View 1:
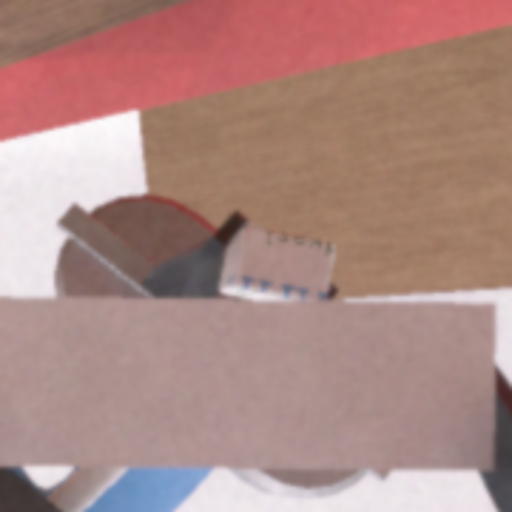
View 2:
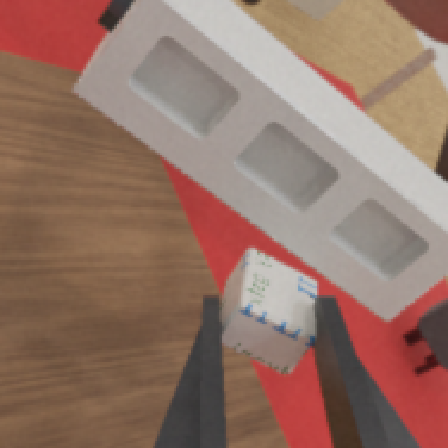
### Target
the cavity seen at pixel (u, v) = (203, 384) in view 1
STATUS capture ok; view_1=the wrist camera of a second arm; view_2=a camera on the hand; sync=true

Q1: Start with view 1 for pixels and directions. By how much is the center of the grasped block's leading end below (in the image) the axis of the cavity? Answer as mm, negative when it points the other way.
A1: -24.4
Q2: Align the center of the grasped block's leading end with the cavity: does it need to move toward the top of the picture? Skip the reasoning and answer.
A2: no
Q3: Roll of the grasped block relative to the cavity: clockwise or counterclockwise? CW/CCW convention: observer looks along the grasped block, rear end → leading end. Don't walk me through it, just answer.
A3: counterclockwise
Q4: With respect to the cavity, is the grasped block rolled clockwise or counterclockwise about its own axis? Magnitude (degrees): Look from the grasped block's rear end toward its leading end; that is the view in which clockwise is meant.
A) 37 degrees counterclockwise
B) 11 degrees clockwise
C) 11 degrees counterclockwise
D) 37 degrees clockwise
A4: C
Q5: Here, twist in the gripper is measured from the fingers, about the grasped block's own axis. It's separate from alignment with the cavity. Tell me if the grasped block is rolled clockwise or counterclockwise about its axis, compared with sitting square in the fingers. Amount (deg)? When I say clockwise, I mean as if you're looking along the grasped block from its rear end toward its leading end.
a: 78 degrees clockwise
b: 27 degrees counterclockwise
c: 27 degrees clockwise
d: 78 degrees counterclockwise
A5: c
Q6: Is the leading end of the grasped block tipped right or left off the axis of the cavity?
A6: right
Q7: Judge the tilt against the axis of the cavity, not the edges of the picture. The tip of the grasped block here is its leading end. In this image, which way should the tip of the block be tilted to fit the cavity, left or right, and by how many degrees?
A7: Left, 3 degrees
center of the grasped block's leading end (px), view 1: (286, 265)
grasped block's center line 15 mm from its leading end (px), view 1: (271, 270)
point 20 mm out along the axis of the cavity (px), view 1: (197, 379)
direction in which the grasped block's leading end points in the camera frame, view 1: [0.07, 0.01, -1.00]
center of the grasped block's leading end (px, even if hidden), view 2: (271, 282)
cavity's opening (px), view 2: (286, 169)
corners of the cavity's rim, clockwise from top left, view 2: (272, 118), (343, 174), (299, 217), (230, 164)
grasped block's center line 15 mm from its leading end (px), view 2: (267, 319)
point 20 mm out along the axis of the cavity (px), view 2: (285, 216)
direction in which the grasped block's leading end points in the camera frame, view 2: [0.12, -0.57, 0.81]
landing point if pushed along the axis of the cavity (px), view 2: (271, 277)
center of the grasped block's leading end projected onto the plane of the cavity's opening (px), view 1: (288, 264)
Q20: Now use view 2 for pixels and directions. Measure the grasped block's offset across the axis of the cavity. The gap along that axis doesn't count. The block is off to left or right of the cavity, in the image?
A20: Left
